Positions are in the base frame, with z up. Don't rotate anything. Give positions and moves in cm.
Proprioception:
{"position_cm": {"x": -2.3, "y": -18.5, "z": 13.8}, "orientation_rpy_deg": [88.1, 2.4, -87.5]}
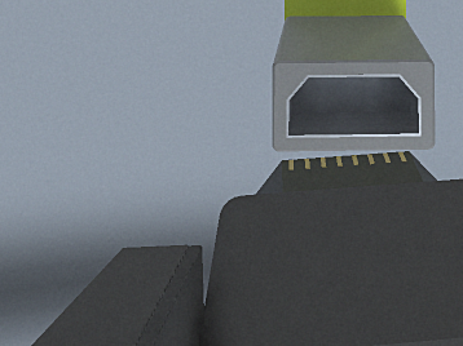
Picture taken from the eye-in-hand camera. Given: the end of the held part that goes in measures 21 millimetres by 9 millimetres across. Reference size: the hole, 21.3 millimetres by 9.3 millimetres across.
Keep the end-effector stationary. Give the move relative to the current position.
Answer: {"x": 0.0, "y": 0.0, "z": 0.0}
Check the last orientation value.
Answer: [88.1, 2.4, -87.5]
